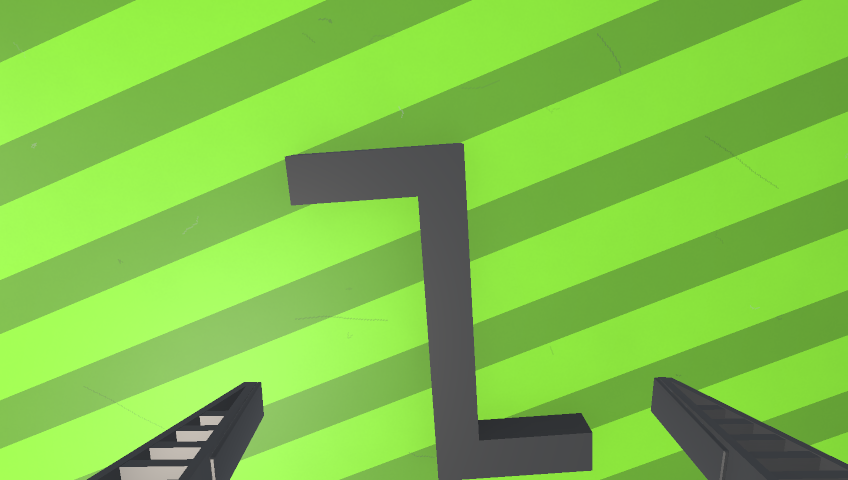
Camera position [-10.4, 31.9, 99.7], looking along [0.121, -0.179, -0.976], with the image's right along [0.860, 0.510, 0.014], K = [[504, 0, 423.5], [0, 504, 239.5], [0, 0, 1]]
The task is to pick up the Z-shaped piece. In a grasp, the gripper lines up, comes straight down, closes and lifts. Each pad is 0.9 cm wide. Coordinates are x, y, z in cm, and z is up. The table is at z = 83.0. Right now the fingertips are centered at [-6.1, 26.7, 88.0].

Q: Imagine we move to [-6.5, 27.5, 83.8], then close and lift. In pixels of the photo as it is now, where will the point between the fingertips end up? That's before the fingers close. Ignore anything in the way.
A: [449, 304]

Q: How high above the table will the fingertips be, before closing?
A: 0.8 cm

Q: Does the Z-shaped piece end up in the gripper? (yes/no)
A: yes
